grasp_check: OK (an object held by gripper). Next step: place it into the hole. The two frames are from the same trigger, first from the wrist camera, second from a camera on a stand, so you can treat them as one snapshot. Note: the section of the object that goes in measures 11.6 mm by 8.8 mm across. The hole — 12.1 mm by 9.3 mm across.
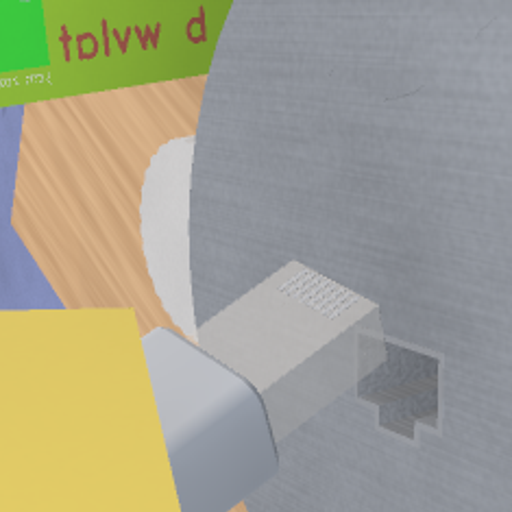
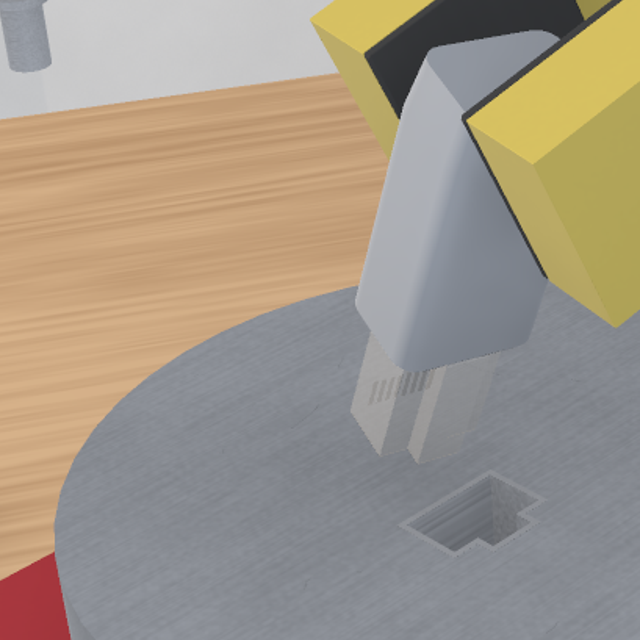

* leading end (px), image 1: (341, 307)
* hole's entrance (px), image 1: (397, 379)
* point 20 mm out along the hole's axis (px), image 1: (228, 428)
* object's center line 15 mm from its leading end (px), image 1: (220, 396)
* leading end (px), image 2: (412, 421)
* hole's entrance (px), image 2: (473, 512)
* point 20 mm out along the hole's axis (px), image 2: (462, 346)
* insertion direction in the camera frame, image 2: [0.03, 0.85, 0.52]
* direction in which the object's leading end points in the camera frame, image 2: [-0.24, 0.68, 0.69]
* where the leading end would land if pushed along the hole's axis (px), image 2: (417, 478)
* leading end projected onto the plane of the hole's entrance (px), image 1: (400, 292)

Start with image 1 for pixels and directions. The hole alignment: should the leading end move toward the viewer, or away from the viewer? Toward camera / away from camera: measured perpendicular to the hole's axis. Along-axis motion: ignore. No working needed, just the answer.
away

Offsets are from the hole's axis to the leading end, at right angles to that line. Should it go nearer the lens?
No

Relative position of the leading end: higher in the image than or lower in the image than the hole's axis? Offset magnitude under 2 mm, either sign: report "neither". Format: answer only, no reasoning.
higher

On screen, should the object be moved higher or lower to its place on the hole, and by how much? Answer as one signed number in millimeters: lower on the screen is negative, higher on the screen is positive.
-8.1 mm

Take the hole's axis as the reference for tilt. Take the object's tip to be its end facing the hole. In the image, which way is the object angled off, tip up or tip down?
Tip up

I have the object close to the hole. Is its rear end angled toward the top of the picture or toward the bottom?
Bottom

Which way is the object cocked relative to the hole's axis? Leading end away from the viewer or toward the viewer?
toward

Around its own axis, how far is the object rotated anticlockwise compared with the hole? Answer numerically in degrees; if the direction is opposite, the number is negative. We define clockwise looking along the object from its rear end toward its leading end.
-13

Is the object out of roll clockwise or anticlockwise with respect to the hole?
clockwise

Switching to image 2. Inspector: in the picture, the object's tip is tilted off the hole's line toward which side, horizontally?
Left
